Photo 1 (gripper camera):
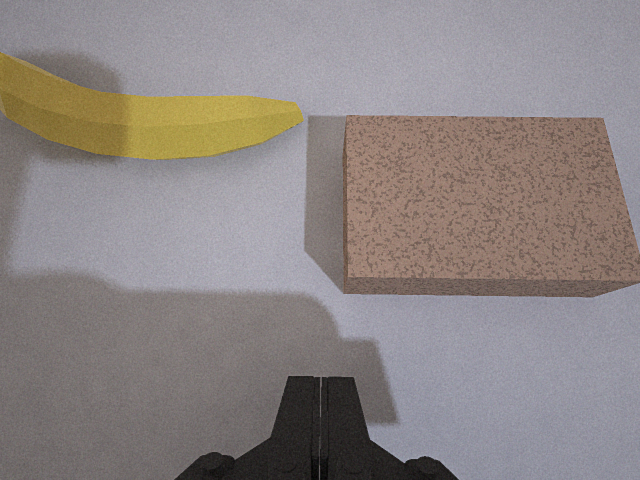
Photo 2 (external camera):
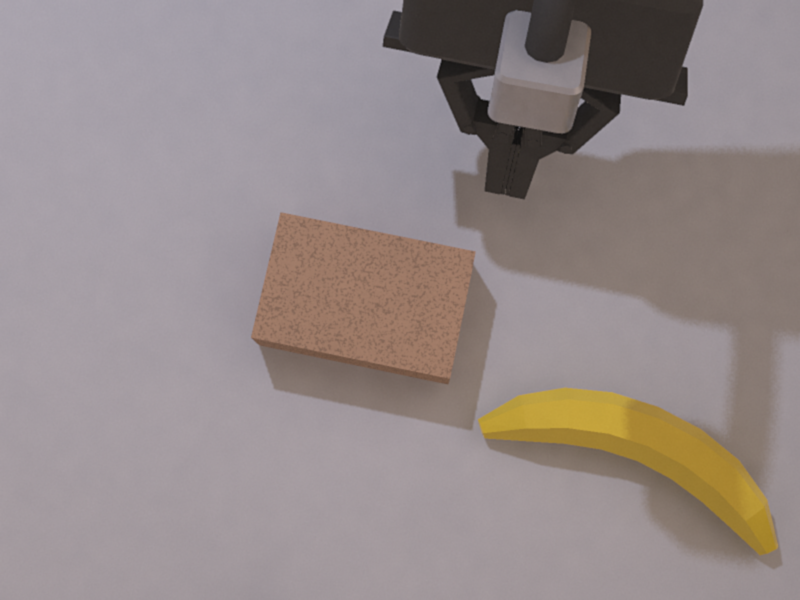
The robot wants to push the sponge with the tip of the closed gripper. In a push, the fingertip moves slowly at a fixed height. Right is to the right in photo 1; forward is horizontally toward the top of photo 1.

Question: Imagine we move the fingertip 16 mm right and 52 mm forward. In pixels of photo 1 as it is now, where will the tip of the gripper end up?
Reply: [367, 236]

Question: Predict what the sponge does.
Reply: It slides, and turns clockwise by about 20° (seen from above).

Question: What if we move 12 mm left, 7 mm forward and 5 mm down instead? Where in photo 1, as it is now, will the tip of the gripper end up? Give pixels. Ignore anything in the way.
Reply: [282, 377]

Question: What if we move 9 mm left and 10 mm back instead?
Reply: [288, 438]

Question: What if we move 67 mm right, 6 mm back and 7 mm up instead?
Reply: [567, 429]
